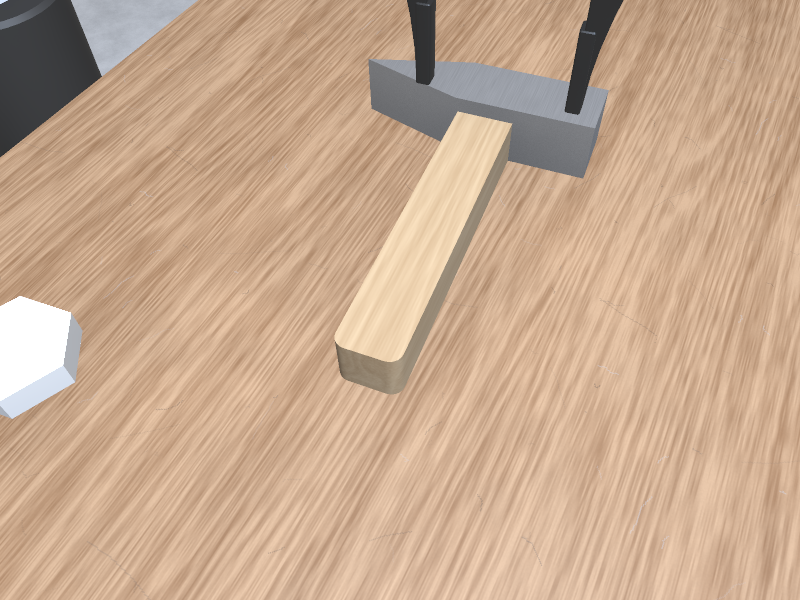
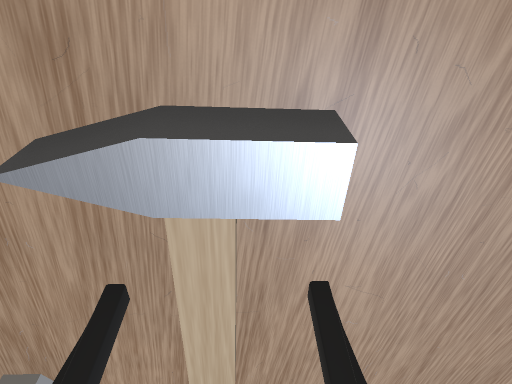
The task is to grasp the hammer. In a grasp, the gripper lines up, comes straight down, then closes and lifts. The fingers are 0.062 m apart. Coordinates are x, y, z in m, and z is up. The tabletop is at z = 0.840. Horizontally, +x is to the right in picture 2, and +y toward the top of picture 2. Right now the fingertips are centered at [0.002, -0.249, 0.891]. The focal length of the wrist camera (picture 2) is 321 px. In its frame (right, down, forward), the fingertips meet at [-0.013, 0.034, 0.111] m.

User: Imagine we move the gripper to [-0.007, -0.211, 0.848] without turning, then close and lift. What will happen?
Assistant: A finger hits the hammer on the way in.

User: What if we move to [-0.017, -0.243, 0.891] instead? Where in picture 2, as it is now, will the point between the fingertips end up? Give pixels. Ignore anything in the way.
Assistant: [160, 279]
